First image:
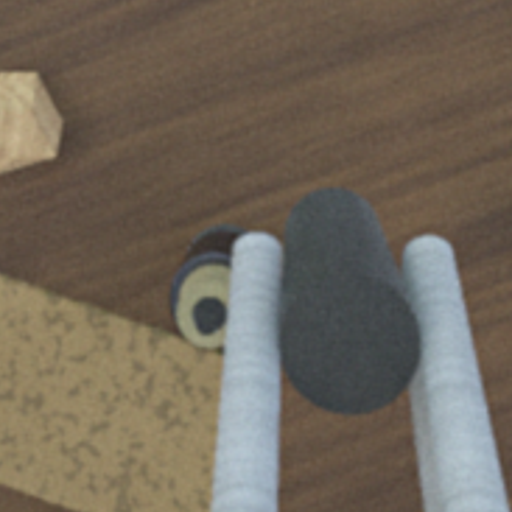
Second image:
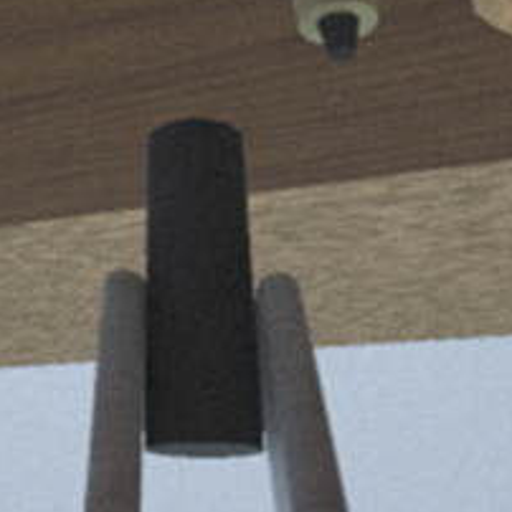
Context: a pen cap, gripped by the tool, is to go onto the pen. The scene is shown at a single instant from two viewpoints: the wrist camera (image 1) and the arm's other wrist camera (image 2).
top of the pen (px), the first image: [206, 324]
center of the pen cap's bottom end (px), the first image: [332, 235]
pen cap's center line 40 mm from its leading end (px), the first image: [345, 315]
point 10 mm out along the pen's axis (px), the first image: [200, 343]
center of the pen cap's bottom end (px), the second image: [194, 140]
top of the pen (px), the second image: [342, 54]
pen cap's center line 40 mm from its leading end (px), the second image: [201, 379]
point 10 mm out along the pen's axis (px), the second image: [350, 109]
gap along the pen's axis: 6.7 mm
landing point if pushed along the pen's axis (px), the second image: [193, 107]
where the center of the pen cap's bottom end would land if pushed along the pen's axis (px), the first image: [331, 226]

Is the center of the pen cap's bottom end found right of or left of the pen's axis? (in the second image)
left

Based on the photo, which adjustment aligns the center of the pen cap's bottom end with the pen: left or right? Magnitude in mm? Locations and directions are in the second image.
right, 25.6 mm

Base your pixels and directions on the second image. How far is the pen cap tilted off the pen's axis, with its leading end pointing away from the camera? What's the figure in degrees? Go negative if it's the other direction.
2

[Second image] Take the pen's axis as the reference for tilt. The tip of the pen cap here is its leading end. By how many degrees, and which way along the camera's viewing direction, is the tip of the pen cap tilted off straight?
2° away from the camera

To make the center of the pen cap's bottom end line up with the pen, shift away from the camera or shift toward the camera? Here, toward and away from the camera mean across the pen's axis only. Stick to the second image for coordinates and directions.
toward
